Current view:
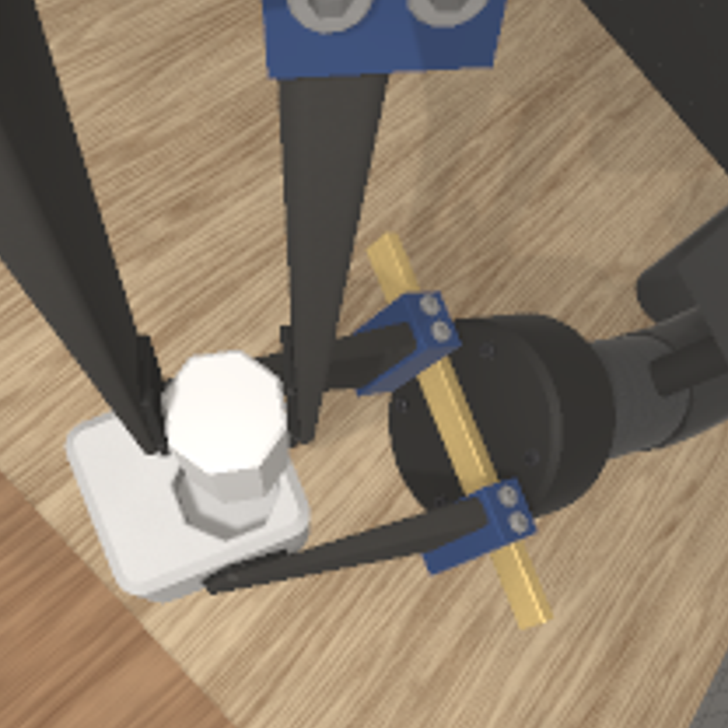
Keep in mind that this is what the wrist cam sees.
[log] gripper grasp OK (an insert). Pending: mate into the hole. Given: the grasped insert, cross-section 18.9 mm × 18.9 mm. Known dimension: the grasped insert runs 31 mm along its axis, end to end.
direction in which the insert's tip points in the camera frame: [-0.05, 0.06, 1.00]
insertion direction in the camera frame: [-0.04, 0.05, 1.00]
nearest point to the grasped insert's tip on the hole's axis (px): (214, 461)
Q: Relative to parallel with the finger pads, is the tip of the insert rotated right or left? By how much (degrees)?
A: left, 1°
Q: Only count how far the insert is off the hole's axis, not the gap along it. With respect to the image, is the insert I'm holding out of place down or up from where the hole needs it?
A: up
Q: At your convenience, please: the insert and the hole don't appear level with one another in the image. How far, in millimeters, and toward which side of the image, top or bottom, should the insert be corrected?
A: Toward the bottom, 1.8 mm
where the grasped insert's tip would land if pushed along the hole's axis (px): (245, 478)
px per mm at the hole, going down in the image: 4.6
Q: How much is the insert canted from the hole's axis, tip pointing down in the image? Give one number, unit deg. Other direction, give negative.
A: 0
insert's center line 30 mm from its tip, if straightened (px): (222, 411)
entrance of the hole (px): (226, 485)
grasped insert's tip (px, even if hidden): (236, 452)
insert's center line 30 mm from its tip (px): (224, 411)
